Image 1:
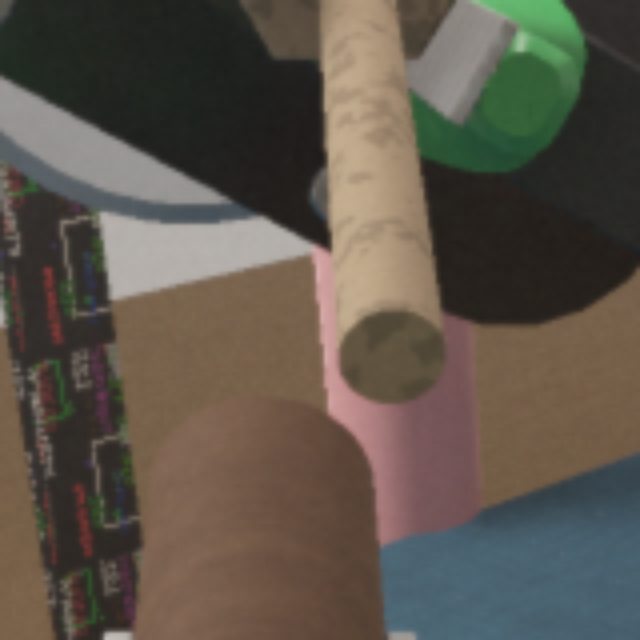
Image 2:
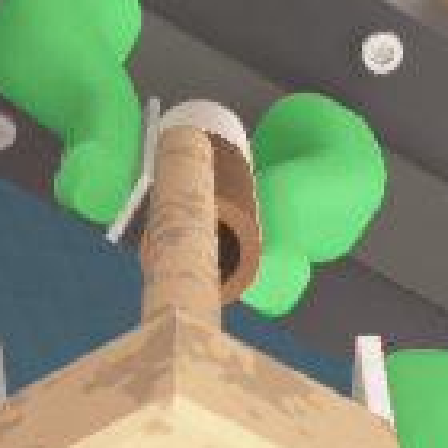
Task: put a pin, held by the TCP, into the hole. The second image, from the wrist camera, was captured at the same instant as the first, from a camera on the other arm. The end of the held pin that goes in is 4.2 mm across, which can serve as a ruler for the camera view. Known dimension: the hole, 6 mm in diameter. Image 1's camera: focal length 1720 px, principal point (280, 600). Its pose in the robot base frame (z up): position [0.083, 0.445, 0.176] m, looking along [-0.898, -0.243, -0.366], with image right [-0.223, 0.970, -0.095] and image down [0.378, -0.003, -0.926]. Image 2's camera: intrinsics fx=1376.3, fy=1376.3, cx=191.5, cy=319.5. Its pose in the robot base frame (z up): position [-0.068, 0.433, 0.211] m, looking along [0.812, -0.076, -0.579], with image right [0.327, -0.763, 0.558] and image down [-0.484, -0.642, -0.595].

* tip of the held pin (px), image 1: (392, 357)
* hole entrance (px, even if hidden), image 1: (262, 492)
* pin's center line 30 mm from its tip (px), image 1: (363, 61)
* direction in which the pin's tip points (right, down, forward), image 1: [0.00, 0.63, -0.78]
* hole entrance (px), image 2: (200, 253)
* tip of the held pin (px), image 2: (183, 152)
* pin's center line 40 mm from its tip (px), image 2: (179, 400)
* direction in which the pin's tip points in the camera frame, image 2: [0.00, -0.40, 0.92]
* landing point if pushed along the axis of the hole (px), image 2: (183, 151)
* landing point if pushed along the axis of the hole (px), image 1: (392, 359)

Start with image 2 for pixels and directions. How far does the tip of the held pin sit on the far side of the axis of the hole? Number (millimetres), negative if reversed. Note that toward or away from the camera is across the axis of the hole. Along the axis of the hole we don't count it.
-8

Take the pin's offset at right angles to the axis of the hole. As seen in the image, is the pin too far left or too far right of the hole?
Too far left

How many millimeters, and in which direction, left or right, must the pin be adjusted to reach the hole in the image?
1 mm, right
